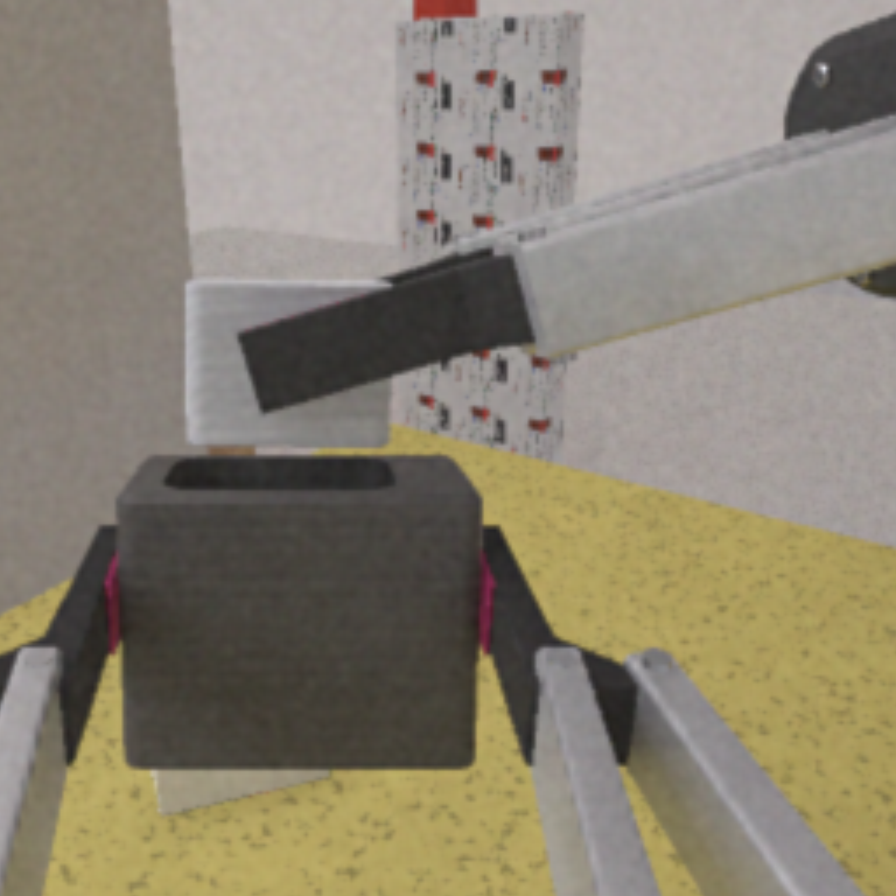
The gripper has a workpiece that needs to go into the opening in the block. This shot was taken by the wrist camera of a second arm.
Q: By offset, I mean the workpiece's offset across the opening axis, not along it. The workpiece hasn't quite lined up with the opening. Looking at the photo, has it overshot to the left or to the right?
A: It has overshot to the right.

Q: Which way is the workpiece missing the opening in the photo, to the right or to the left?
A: It's missing it to the right.
